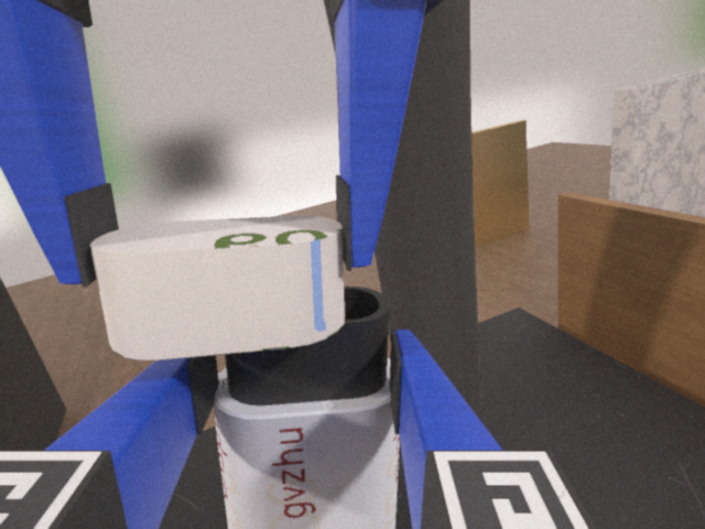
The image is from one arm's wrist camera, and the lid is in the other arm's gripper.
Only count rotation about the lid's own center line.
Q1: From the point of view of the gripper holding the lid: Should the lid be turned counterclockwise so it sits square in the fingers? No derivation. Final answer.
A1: no
